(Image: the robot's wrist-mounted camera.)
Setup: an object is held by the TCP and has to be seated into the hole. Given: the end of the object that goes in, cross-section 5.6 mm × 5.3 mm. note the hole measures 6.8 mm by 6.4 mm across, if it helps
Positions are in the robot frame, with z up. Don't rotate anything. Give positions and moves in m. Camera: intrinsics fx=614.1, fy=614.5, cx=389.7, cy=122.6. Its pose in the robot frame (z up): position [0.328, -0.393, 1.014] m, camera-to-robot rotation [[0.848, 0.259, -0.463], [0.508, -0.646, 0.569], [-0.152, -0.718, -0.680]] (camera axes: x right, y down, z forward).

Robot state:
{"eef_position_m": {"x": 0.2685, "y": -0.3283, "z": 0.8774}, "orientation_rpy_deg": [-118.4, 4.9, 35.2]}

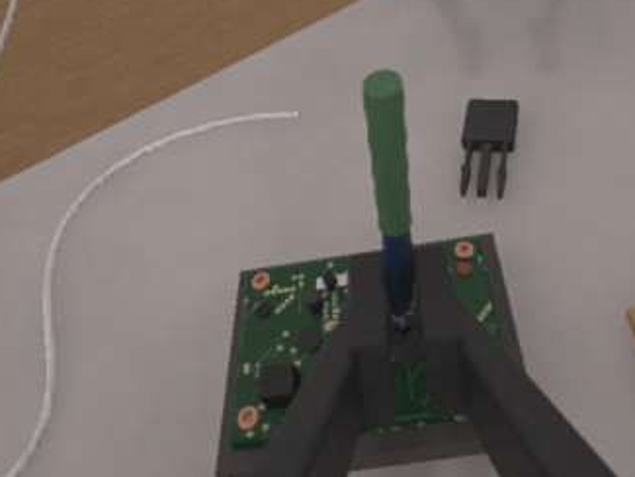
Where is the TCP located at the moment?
{"x": 0.2685, "y": -0.3283, "z": 0.8774}
